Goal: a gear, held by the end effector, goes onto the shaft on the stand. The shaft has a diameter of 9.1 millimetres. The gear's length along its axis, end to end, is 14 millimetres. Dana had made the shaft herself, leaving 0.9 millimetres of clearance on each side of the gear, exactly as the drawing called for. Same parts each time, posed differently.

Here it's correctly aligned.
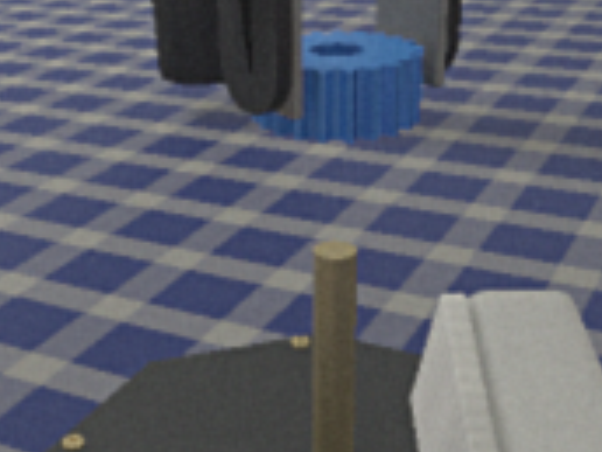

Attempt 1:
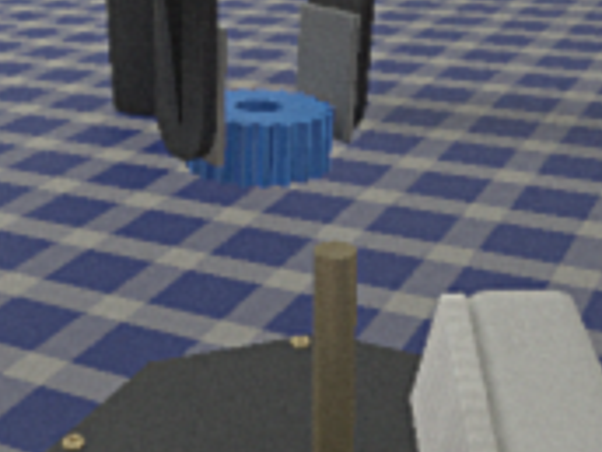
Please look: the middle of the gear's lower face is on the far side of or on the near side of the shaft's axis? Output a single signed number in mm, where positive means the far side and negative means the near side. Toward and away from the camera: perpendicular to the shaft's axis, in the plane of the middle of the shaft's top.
21.3

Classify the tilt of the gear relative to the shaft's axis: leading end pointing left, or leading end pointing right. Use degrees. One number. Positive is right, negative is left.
-2.8

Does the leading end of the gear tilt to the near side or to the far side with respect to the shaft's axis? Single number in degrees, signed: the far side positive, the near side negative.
-2.3

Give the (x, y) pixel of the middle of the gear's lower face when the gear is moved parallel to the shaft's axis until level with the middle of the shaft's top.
[258, 211]

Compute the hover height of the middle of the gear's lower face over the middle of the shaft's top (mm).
11.2 mm

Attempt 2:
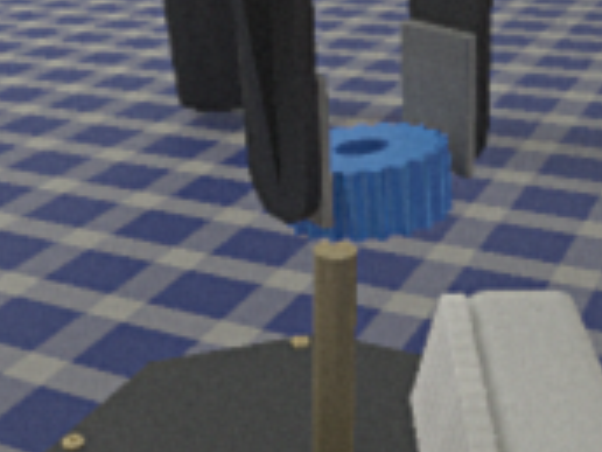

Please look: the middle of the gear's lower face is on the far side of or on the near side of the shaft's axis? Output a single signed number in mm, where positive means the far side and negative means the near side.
-7.6

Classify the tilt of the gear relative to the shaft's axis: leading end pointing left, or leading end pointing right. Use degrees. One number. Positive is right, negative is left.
6.9

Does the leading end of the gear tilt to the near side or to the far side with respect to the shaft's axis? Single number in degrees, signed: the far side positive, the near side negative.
-2.2

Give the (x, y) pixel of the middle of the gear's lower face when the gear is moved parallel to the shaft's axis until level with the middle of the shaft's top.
[367, 265]

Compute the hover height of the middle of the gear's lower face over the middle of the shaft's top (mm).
11.6 mm

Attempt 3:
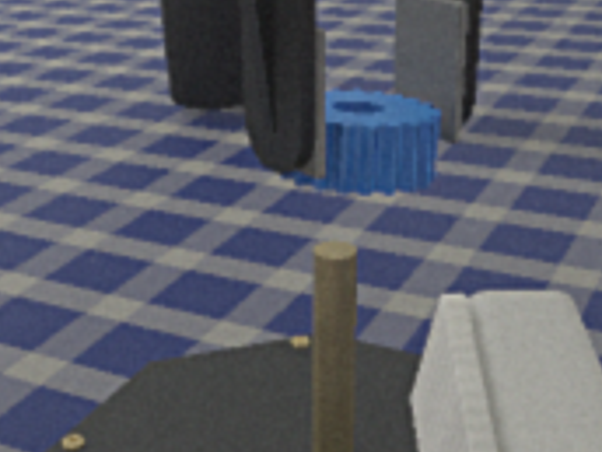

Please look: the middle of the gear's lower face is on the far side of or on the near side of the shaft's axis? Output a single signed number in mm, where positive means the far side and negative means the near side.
2.2

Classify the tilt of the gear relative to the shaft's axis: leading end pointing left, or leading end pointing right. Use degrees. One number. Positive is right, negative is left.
-3.2

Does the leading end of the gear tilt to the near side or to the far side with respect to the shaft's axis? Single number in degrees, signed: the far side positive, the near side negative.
-4.0

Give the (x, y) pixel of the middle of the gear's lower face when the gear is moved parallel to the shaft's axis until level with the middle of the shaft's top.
[352, 245]

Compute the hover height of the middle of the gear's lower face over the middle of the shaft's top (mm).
16.4 mm

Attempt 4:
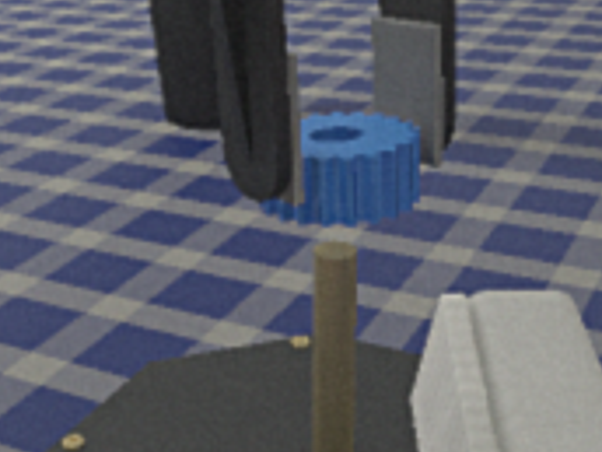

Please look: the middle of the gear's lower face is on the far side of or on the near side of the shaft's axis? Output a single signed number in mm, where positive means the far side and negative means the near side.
-1.3

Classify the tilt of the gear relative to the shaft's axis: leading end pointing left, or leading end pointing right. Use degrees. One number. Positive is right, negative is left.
3.0

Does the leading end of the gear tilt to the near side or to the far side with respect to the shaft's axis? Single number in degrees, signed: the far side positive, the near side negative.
-1.7

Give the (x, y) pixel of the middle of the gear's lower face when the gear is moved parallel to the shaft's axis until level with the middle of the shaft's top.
[338, 252]

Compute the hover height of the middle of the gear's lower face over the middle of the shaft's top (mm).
11.9 mm

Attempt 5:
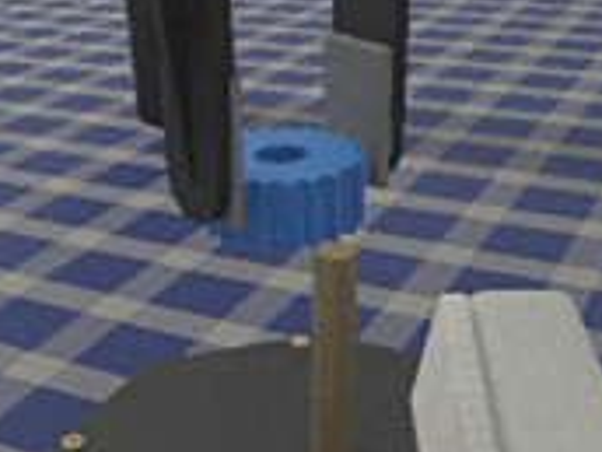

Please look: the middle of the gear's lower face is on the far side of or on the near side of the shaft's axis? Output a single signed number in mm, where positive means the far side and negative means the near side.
-6.1

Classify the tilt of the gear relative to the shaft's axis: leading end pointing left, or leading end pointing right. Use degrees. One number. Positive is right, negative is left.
1.4

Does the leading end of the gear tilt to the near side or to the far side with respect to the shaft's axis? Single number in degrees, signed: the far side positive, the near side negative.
0.8

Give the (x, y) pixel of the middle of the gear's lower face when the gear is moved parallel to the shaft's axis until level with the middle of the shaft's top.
[284, 261]

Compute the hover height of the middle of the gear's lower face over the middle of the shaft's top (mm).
9.8 mm
